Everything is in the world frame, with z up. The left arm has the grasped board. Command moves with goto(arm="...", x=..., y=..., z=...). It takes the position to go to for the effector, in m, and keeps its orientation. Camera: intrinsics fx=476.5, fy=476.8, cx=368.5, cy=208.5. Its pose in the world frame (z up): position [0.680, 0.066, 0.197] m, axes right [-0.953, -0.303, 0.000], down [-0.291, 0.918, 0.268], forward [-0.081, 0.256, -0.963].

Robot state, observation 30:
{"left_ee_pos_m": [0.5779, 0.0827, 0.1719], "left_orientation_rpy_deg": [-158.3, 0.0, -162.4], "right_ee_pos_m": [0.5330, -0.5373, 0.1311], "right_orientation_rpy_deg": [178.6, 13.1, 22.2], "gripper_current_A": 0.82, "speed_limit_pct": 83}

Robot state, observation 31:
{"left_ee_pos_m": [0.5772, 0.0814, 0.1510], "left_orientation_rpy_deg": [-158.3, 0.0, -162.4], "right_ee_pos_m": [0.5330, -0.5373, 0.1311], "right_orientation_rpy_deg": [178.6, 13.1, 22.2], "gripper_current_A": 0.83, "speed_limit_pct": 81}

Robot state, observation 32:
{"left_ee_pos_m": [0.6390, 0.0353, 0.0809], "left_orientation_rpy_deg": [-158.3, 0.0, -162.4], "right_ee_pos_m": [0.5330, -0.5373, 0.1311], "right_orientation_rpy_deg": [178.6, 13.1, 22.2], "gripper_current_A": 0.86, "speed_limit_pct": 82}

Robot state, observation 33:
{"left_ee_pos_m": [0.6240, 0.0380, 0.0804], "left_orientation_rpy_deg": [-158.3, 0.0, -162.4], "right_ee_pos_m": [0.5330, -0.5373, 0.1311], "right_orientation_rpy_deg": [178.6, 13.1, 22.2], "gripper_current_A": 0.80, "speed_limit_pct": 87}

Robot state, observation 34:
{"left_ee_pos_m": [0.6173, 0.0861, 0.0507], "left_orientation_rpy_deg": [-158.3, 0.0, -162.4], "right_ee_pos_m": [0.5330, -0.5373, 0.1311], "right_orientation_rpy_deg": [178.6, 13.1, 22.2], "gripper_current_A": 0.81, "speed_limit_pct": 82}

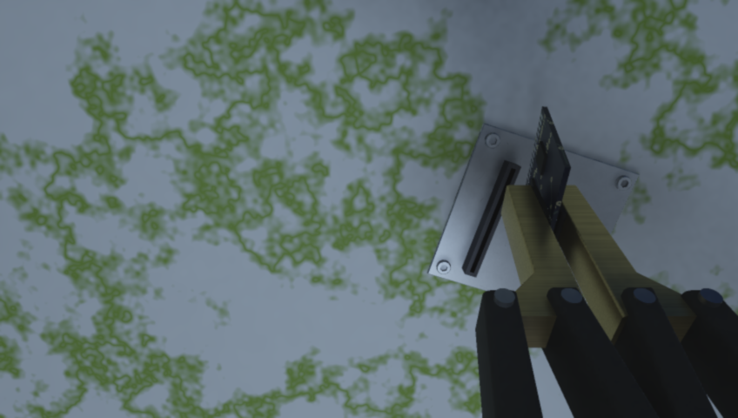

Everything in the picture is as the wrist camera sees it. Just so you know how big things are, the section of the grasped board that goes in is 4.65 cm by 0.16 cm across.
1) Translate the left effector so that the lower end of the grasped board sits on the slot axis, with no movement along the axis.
goto(arm="left", x=0.6151, y=0.1137, z=0.0507)
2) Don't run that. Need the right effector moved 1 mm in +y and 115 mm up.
goto(arm="right", x=0.5330, y=-0.5363, z=0.2461)
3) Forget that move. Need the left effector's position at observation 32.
[0.6390, 0.0353, 0.0809]
